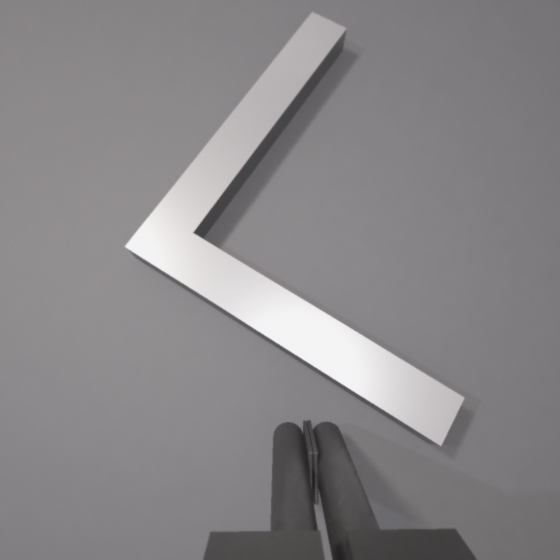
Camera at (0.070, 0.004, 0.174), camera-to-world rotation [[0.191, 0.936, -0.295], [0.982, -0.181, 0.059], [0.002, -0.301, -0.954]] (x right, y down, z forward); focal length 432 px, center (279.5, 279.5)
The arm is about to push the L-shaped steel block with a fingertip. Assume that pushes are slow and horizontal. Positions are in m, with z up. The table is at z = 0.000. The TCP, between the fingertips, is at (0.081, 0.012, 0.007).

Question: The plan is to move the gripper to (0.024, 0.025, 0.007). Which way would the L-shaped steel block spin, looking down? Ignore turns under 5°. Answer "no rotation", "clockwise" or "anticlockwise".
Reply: anticlockwise

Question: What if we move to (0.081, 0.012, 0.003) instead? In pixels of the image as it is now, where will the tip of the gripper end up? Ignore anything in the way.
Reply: (306, 441)

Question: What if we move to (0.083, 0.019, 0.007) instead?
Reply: (325, 444)
